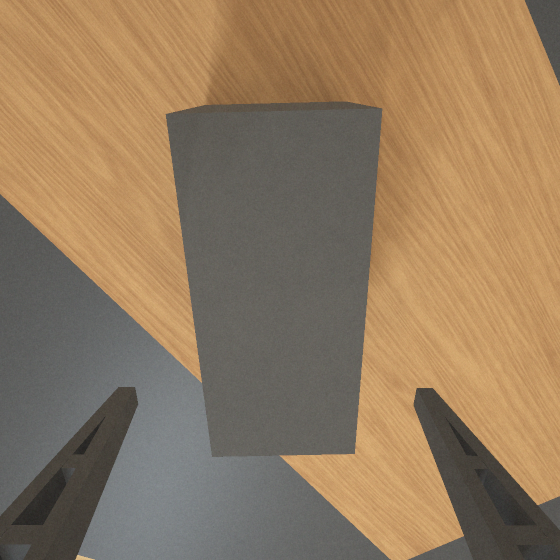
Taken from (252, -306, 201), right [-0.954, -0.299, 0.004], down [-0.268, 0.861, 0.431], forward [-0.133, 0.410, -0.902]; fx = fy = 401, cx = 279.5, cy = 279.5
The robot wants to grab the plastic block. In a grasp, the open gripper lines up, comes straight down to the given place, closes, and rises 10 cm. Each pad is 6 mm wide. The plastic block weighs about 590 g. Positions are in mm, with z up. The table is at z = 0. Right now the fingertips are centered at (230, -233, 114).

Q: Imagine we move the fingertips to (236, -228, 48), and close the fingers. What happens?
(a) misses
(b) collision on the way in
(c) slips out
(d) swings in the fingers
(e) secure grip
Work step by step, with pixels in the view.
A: Open fingertips: (168, 294) and (348, 295)
Their height above the table: 48 mm
Way in: a finger hits the plastic block at (357, 330).
Answer: b

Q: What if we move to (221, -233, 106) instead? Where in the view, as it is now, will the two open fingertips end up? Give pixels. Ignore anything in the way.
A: (174, 382) and (431, 383)

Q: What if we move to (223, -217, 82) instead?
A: (176, 371) and (386, 372)
